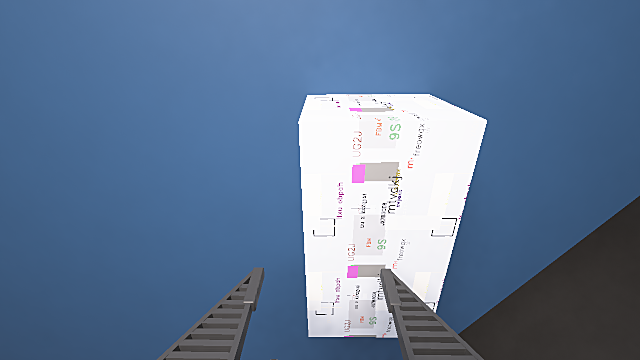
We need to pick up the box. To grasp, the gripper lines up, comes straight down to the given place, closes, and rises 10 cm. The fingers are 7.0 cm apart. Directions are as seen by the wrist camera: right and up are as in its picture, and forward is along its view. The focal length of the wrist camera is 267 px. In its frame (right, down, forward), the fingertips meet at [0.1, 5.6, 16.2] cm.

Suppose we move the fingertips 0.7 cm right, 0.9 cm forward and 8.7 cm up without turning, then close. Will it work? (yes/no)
no
